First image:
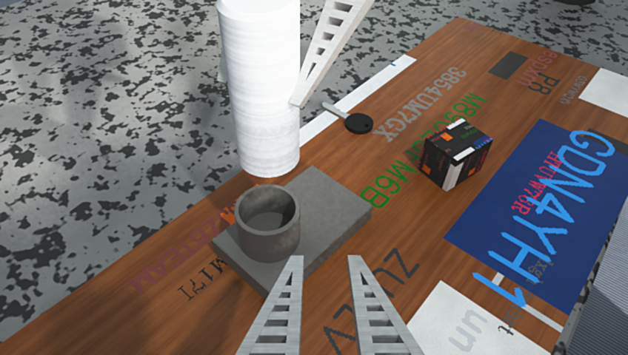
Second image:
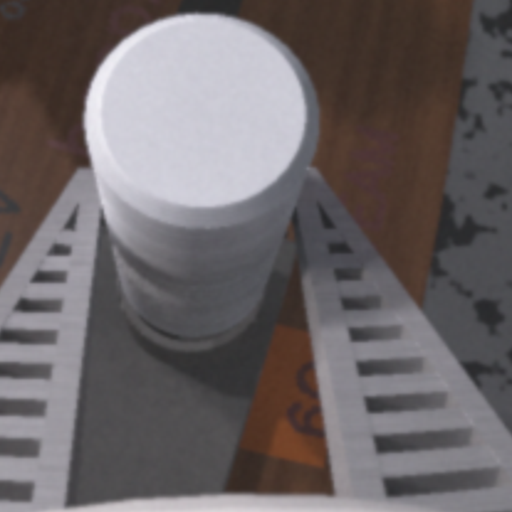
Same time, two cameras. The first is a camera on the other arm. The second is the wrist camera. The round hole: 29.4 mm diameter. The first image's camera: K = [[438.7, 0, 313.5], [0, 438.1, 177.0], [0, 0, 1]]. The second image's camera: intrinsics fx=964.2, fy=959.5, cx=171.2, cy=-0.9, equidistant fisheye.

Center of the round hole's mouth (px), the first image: [267, 208]
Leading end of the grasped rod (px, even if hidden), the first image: [269, 158]
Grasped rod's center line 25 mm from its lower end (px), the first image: [266, 116]
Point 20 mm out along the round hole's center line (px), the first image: [265, 181]
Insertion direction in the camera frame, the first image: [-0.02, 0.69, 0.73]
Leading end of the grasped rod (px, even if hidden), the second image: [193, 267]
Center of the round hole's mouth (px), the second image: [191, 279]
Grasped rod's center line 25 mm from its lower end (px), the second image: [195, 231]
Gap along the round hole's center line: 31.3 mm
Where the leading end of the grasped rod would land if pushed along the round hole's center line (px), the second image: [191, 300]
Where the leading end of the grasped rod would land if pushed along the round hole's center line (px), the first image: [272, 201]
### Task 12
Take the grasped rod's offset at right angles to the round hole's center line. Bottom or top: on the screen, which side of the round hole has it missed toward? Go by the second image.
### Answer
bottom
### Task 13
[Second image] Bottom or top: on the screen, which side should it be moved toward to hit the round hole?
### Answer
top
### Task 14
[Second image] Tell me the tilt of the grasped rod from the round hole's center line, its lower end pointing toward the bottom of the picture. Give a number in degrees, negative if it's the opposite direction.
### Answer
0
